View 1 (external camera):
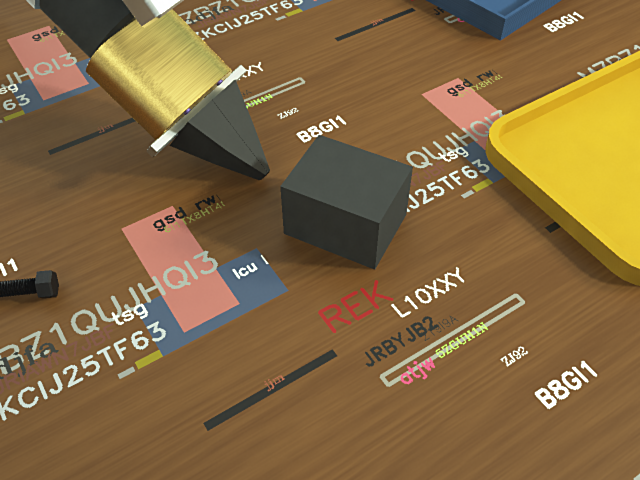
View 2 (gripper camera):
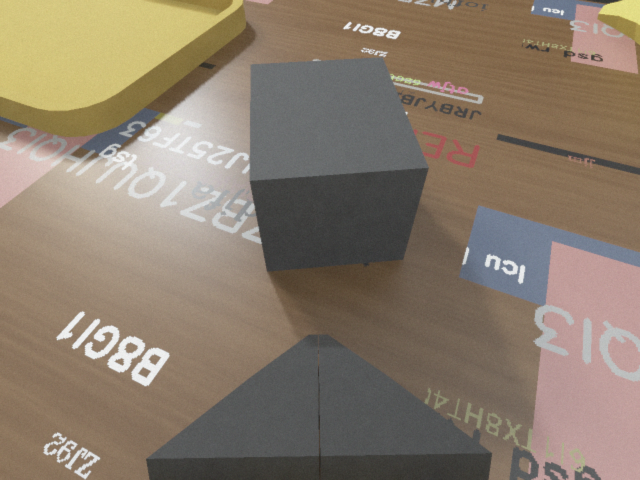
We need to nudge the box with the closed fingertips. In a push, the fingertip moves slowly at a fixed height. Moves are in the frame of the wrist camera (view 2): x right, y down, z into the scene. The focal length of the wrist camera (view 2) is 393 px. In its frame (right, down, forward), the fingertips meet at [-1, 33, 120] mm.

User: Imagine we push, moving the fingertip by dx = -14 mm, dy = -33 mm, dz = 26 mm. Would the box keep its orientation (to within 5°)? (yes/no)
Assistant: no
